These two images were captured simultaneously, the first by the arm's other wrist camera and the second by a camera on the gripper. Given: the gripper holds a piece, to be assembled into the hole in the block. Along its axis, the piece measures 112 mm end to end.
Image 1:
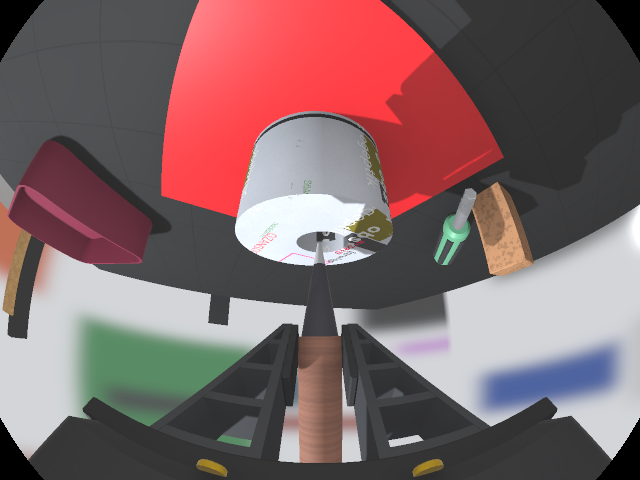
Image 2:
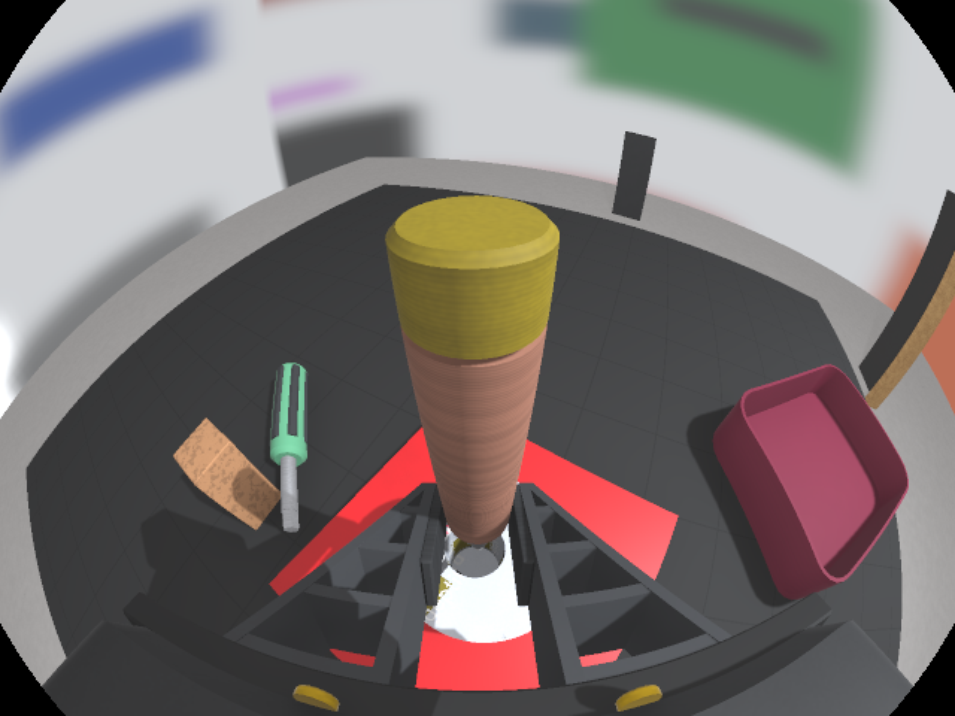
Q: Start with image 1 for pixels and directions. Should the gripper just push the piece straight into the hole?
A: Yes. It's lined up and straight, so guide it straight in.
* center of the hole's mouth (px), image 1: [322, 243]
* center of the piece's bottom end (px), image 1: [319, 243]
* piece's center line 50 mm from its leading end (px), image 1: [320, 367]
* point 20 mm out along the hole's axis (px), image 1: [322, 289]
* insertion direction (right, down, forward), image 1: [0.00, -0.91, 0.42]
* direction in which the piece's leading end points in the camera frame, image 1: [-0.01, -0.91, 0.42]
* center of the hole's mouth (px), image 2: [474, 548]
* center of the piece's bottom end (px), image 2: [478, 548]
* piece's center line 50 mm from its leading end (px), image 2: [477, 497]
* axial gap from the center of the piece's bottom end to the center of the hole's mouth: 0 mm
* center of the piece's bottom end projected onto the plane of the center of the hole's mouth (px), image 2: [478, 548]
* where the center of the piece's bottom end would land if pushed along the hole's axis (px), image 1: [319, 243]
